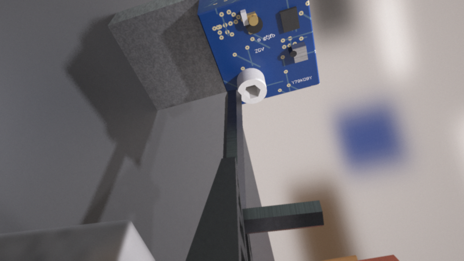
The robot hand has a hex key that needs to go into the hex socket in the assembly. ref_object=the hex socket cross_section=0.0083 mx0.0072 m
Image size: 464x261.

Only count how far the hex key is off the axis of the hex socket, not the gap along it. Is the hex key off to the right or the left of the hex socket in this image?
The left
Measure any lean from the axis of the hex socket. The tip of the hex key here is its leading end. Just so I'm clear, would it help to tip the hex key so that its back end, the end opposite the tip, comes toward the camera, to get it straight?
No
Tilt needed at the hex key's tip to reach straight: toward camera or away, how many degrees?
Toward, 4°
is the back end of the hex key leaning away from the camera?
no
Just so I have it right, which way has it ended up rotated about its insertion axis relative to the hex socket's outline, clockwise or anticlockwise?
Clockwise
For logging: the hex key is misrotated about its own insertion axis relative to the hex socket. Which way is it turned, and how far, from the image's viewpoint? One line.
clockwise 7 degrees
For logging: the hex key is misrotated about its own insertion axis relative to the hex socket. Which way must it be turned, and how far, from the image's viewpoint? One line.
counterclockwise 7 degrees
